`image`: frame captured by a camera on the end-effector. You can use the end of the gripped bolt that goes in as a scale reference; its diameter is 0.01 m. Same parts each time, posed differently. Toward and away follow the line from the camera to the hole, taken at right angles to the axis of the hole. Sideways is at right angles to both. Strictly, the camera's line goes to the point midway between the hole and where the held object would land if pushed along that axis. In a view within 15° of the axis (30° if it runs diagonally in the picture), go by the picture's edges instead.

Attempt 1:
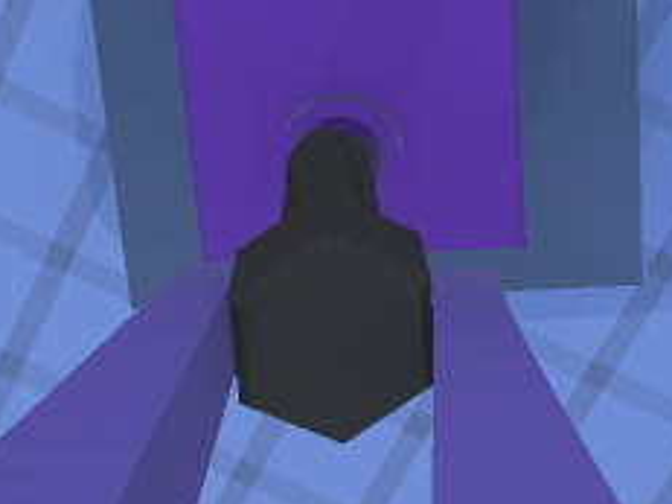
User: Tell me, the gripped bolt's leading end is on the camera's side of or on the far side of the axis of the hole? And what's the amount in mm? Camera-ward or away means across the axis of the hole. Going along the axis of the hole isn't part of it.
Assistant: Far side, 1 mm
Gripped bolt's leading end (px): (328, 168)
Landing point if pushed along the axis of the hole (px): (329, 164)
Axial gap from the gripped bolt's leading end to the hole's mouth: 1 mm

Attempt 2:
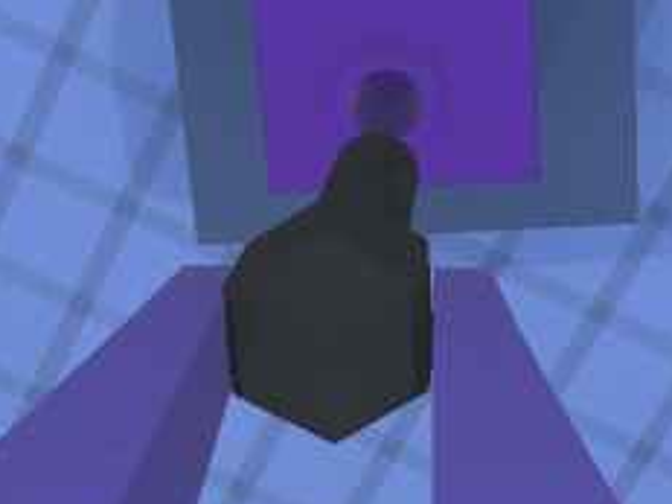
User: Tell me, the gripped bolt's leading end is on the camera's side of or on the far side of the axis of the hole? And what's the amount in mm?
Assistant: 0 mm
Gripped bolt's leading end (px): (377, 171)
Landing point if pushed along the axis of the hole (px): (387, 104)
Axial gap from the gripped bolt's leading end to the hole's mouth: 26 mm

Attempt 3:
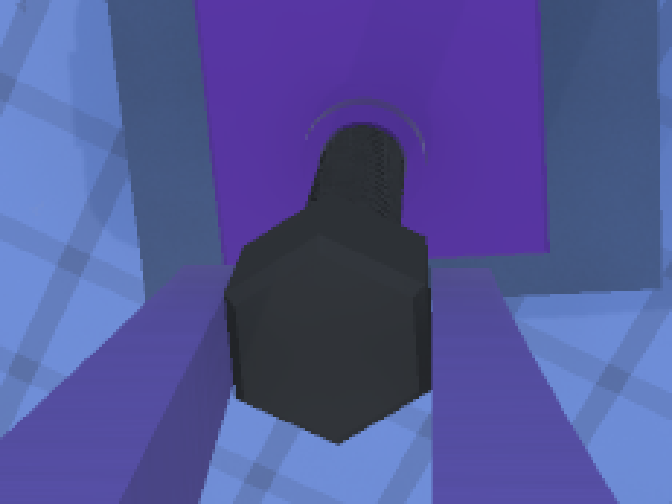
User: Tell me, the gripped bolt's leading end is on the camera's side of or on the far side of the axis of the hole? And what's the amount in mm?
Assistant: 0 mm
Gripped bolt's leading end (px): (363, 164)
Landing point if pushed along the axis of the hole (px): (363, 164)
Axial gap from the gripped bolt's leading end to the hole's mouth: 0 mm

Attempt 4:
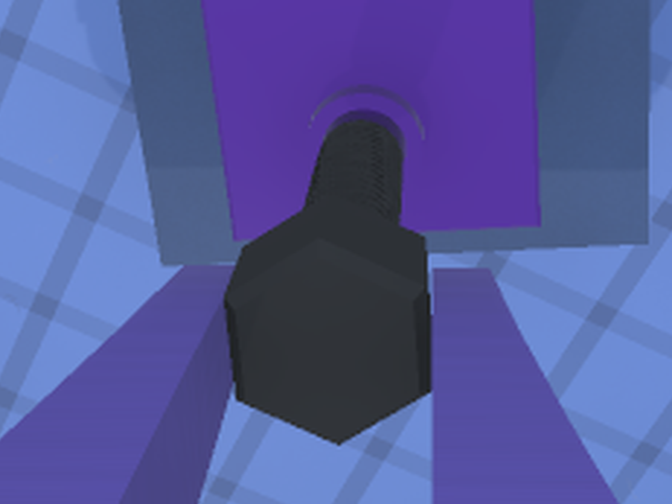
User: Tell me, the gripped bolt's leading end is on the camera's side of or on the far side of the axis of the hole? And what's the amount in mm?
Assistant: Camera's side, 2 mm
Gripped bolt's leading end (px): (361, 158)
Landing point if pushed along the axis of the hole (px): (364, 135)
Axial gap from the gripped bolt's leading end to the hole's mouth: 6 mm

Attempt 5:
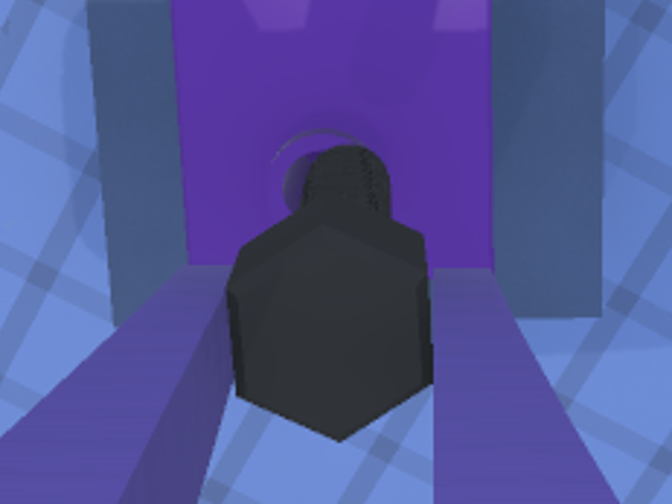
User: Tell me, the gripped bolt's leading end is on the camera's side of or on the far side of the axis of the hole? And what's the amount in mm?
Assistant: Camera's side, 4 mm
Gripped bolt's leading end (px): (348, 183)
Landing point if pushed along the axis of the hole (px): (352, 160)
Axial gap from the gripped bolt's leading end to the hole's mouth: 8 mm

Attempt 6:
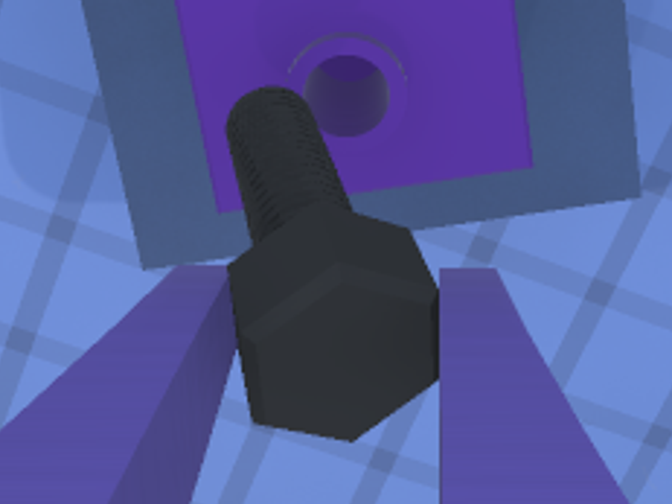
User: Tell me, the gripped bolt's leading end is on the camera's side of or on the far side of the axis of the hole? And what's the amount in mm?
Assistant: Far side, 3 mm
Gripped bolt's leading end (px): (268, 123)
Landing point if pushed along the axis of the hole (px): (273, 107)
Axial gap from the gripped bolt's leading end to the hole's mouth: 6 mm

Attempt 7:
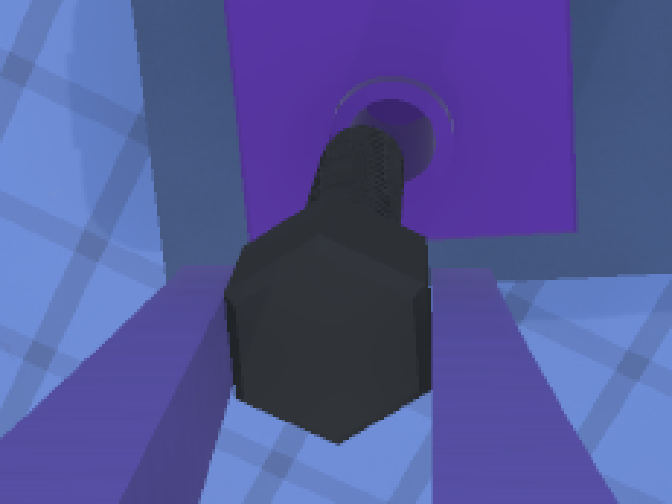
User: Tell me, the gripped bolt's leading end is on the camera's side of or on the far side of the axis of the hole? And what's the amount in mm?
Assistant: Far side, 3 mm
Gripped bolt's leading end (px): (363, 164)
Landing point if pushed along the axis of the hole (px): (363, 164)
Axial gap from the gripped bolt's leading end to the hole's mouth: 0 mm

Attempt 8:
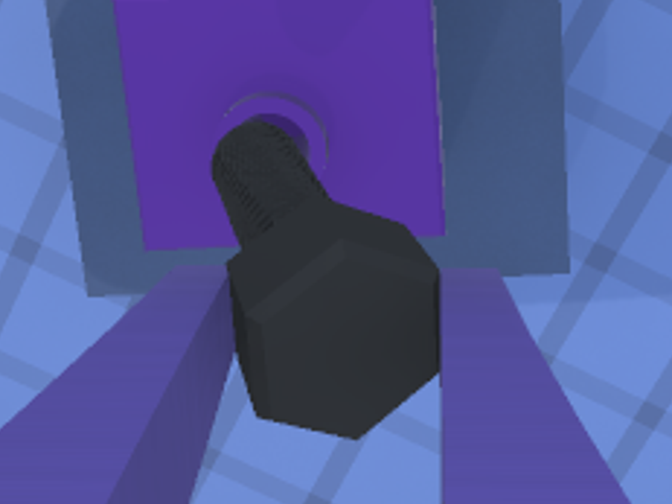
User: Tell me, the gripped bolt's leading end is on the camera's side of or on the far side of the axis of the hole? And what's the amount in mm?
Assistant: Camera's side, 3 mm
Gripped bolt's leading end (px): (253, 160)
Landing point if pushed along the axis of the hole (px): (269, 129)
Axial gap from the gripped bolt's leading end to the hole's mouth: 11 mm
